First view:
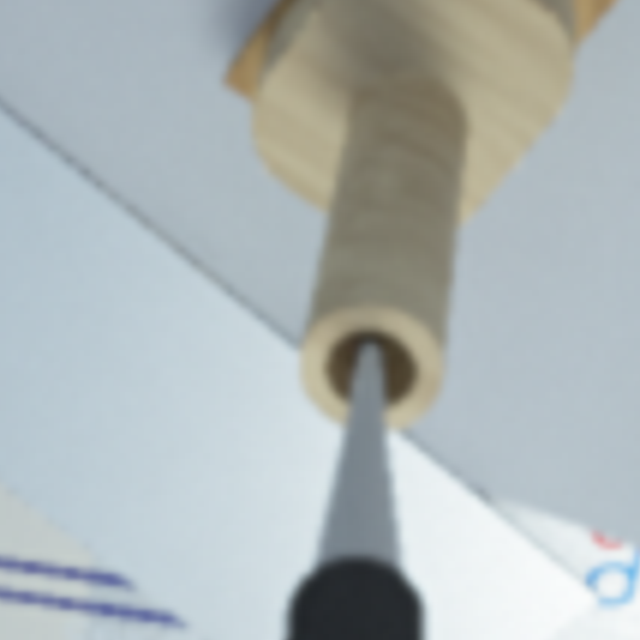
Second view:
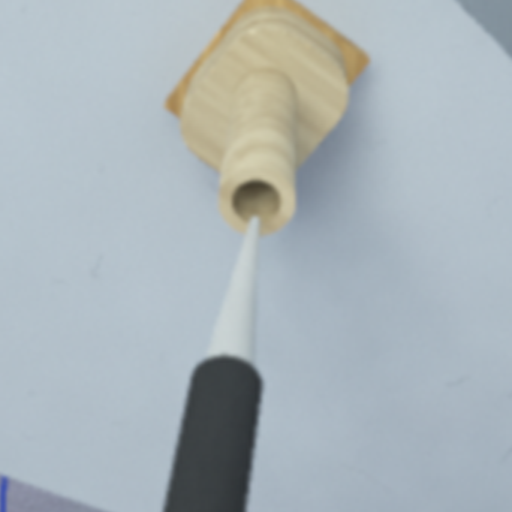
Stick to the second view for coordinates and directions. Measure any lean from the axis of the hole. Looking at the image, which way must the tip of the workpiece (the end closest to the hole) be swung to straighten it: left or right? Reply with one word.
left
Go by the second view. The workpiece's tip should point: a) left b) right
a
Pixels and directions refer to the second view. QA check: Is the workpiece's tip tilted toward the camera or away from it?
The tip is tilted 4.8° toward the camera.
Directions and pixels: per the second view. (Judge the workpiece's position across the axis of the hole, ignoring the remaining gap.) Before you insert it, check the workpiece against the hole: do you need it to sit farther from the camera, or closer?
Closer
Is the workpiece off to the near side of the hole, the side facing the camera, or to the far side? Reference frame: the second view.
far
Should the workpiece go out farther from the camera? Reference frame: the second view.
No
